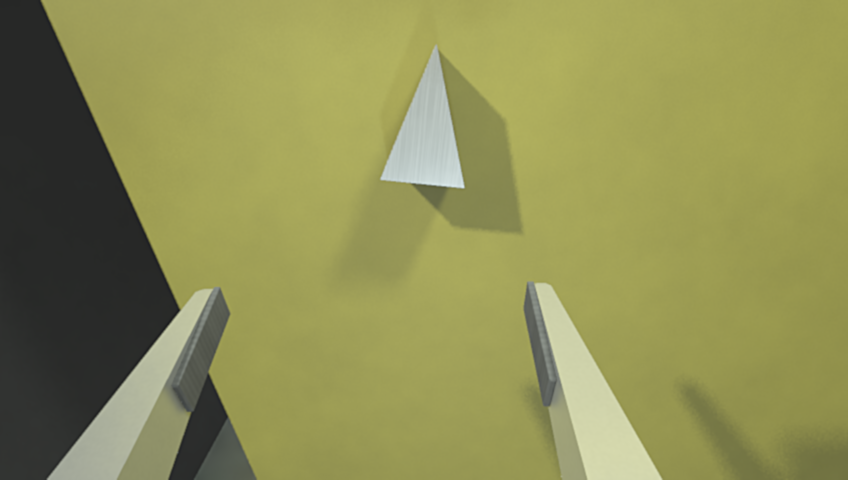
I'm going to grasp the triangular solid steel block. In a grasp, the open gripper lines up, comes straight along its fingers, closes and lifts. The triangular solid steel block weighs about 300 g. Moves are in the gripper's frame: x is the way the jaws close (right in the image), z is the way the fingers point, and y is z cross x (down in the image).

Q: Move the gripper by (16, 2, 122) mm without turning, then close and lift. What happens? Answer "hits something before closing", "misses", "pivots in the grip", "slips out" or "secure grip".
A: secure grip

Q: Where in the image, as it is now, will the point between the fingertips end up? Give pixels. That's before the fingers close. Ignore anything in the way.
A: (433, 92)

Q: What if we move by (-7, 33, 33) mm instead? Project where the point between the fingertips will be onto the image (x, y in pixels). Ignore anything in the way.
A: (370, 294)

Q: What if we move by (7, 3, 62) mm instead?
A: (410, 171)

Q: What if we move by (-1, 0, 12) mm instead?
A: (375, 263)

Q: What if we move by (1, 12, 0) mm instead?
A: (381, 329)

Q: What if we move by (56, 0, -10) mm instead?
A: (618, 323)

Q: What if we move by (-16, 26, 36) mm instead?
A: (341, 273)

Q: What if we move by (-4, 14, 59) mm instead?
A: (379, 201)

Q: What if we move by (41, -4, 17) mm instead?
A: (532, 234)
